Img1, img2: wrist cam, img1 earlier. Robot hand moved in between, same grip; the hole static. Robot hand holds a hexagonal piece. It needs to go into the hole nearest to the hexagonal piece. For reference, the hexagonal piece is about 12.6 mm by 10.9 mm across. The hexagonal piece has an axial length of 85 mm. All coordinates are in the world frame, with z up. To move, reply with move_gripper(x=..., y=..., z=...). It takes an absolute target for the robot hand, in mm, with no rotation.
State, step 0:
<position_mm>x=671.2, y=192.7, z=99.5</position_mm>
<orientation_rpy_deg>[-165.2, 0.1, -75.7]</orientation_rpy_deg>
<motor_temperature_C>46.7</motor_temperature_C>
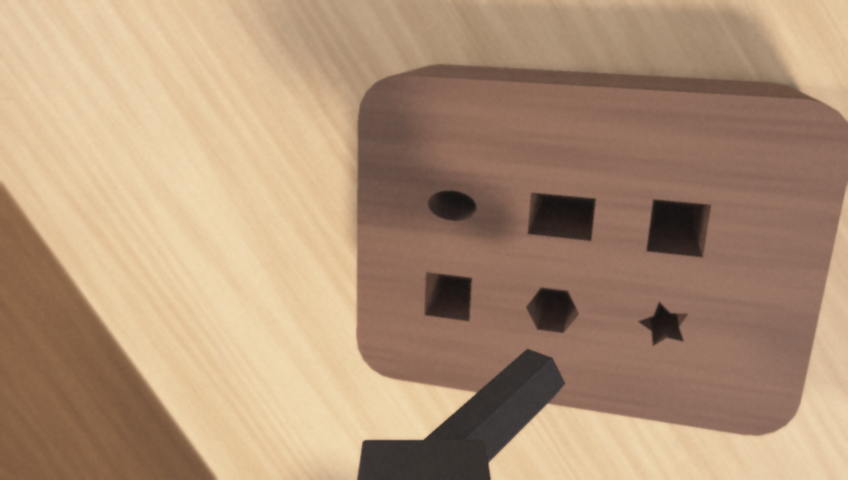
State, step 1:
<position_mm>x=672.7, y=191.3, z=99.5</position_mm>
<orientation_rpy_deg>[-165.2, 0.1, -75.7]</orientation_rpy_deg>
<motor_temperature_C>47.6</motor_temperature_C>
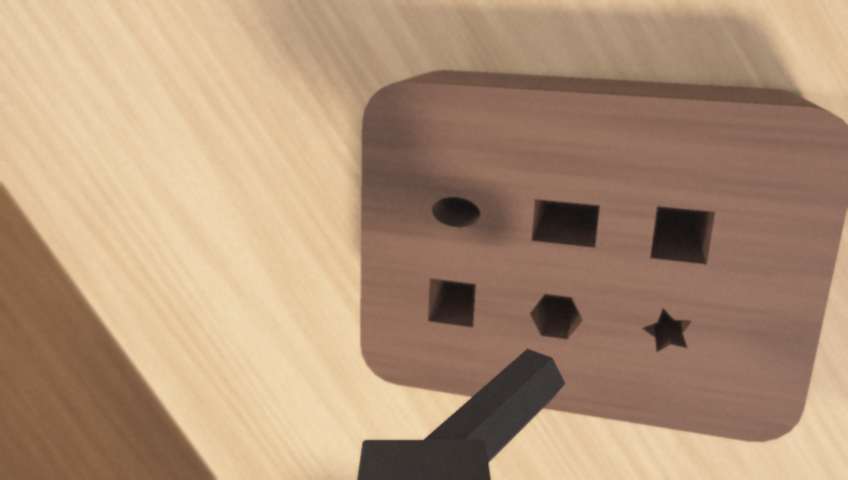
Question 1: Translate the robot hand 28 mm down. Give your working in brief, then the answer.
Now at x=672.7, y=191.3, z=99.5
Move by x=0.0, y=0.0, z=-28.0
x: 672.7 + 0.0 = 672.7
y: 191.3 + 0.0 = 191.3
z: 99.5 - 28.0 = 71.5
Answer: move_gripper(x=672.7, y=191.3, z=71.5)

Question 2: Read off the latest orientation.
[-165.2, 0.1, -75.7]

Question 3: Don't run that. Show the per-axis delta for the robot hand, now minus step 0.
x=1.5, y=-1.4, z=0.0
